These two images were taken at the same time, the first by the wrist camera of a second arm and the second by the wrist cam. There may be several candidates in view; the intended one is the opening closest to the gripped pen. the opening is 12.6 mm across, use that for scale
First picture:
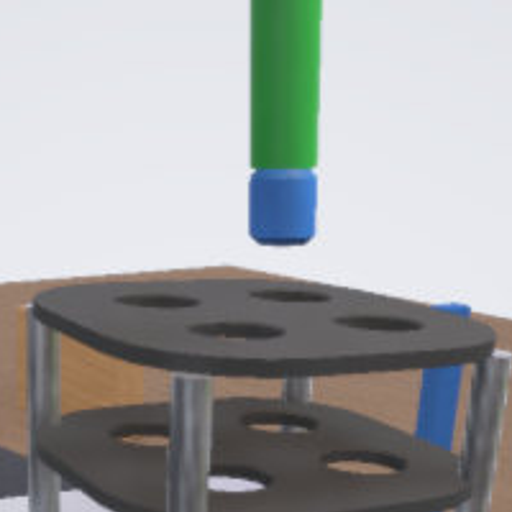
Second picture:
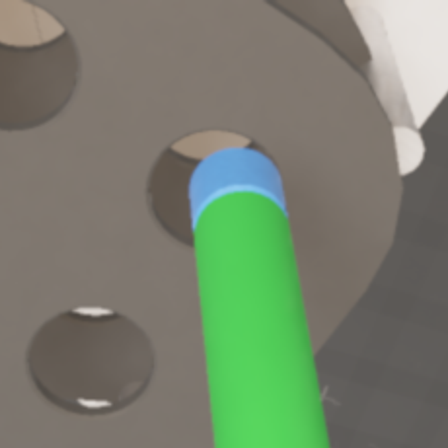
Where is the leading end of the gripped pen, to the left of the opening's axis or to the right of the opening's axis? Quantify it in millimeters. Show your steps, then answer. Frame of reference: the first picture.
Leading end at [282, 243], opening at [235, 329]
Gap along the axis ≈ 11.3 mm
Pushed straight in, it lands at [275, 337]
Its miss has a component of 40.3 px to the right
Scale that way ≈ 7.89 px/mm
Offset = 40.3 / 7.89 = 5.1 mm
Answer: 5.1 mm right
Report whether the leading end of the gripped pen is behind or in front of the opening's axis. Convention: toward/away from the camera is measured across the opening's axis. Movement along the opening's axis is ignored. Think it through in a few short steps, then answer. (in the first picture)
The first picture: leading end at [282, 243], opening at [235, 329]
The second picture: leading end at [235, 184], opening at [215, 193]
Let g be the gap along the axis, d the offset away from the first picture's camera, and s the offset to the right in the first picture
s ≈ 5.1 mm
In the first picture it looks 10.4 mm out along the axis: 0.98 g + 0.18 d = 10.4
In the second picture it looks 1.8 mm across the axis (right is positive): -0.94 d - 0.34 s = 1.8
Solving: g = 11.3 mm, d = -3.8 mm
Answer: In front
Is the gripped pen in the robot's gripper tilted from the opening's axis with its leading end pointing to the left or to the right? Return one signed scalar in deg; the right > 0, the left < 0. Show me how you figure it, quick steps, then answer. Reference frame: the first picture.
Leading end at [282, 243]
20 mm back along its center line: [285, 61]
If it were straight, that would be at [295, 62]
The difference has a component of 10.4 px to the left
At about 8.73 px/mm, that's 10.4 / 8.73 = 1.2 mm
Its tail end leans asin(1.2 / 20) = 3° that way, so its leading end points to the right
Answer: 3
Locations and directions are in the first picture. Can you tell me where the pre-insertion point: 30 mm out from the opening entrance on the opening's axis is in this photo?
[250, 72]
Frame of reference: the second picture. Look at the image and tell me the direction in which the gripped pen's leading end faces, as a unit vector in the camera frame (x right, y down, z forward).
[-0.12, -0.63, 0.77]
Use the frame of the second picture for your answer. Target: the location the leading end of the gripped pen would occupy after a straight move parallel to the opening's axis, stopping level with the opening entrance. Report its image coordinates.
[229, 132]
